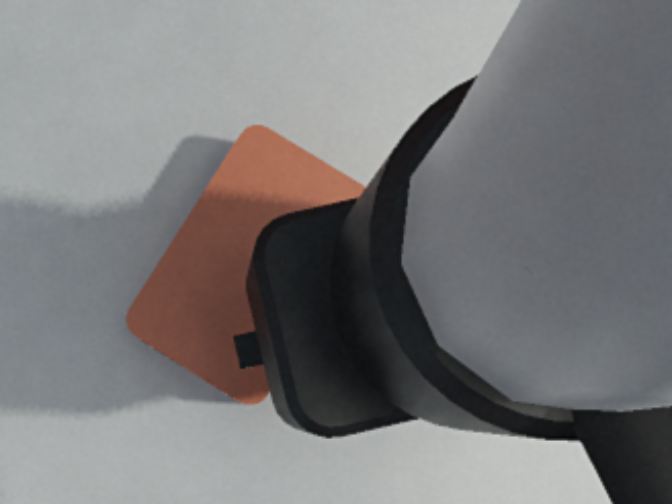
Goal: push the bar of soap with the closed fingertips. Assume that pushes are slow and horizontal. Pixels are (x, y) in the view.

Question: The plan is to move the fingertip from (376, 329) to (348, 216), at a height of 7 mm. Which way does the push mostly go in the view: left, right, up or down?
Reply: up

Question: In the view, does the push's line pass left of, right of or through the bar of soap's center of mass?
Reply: Right of it

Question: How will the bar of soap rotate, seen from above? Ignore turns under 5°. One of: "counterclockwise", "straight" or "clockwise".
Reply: counterclockwise
